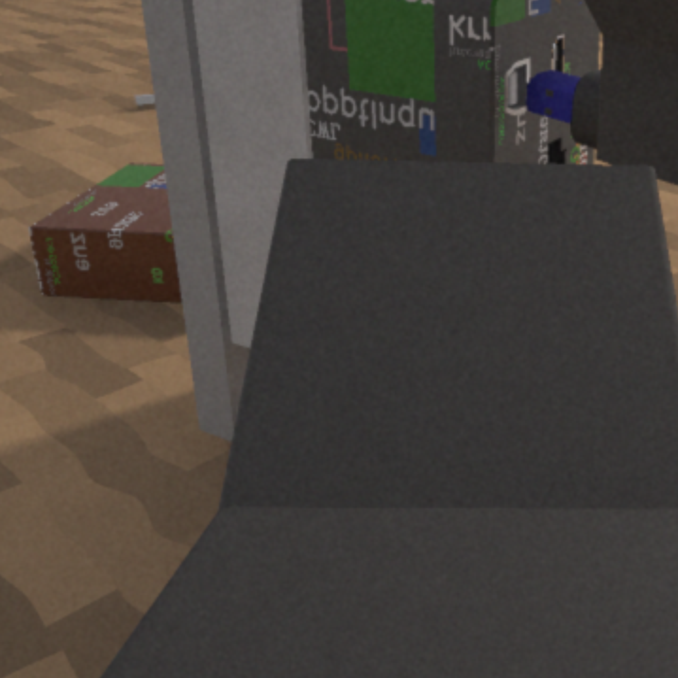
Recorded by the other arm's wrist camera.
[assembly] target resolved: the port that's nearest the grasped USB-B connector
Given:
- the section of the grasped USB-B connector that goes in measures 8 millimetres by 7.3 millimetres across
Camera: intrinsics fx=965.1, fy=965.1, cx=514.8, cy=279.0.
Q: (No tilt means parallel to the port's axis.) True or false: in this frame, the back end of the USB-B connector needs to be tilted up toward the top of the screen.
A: True
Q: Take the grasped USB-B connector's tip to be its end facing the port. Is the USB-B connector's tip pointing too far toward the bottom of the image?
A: No
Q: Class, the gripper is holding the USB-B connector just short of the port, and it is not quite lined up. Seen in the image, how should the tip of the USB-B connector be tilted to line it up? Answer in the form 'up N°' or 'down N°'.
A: down 6°
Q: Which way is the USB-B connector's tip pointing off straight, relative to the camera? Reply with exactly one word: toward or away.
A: away
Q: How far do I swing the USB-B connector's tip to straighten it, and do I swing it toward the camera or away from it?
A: 9°, toward the camera
